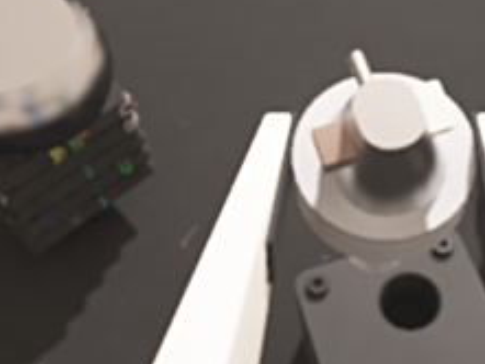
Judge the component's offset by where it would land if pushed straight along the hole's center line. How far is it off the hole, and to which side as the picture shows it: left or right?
8.2 mm to the left
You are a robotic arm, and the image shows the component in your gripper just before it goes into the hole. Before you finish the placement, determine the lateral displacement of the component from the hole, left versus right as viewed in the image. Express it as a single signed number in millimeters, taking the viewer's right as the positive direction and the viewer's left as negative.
-8.2 mm
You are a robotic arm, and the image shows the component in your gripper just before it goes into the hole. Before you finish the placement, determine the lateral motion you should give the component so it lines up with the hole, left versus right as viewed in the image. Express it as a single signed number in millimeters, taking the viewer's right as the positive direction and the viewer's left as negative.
+8.2 mm
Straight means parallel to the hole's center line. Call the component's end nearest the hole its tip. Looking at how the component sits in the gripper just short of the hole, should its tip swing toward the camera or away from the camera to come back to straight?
Its tip should swing 10.4° toward the camera.
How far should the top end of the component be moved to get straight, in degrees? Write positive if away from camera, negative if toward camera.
+10.4°
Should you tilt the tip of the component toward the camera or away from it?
toward
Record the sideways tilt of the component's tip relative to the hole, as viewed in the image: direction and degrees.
Left, 2.7°
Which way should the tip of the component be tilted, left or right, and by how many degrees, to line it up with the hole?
Right, 2.7 degrees
